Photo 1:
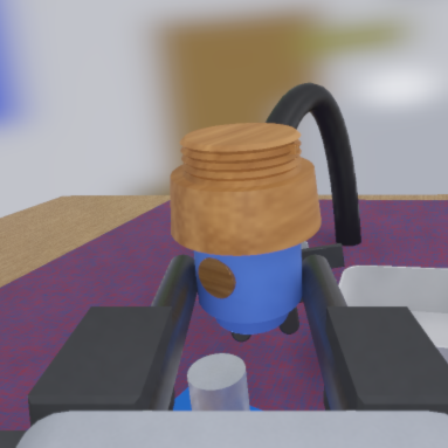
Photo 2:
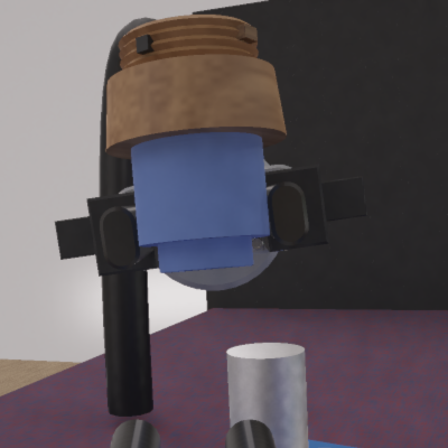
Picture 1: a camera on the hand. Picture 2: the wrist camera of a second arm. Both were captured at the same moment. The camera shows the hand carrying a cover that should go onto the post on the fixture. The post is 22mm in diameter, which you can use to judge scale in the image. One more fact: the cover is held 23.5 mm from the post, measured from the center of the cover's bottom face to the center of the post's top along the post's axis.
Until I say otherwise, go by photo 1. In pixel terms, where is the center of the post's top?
(216, 370)
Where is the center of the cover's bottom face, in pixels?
(251, 311)
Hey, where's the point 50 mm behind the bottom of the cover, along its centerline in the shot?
(243, 180)
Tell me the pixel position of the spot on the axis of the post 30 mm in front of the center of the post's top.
(207, 296)
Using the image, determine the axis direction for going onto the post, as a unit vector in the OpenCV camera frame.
[0.09, 0.98, 0.18]
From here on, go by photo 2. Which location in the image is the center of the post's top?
(265, 350)
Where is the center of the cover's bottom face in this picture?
(206, 269)
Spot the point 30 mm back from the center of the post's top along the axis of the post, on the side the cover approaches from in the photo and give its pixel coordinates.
(261, 244)
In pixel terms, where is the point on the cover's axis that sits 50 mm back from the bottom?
(192, 93)
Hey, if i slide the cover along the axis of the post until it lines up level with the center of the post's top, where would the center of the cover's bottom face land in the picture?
(210, 351)
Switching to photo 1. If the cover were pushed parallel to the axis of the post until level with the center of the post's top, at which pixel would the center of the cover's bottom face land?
(257, 370)
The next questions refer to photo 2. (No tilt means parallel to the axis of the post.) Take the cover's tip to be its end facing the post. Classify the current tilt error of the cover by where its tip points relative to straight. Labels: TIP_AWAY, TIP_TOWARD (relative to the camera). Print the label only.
TIP_TOWARD
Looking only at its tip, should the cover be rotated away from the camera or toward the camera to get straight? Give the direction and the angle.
Away from the camera, 5°
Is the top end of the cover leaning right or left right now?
Left
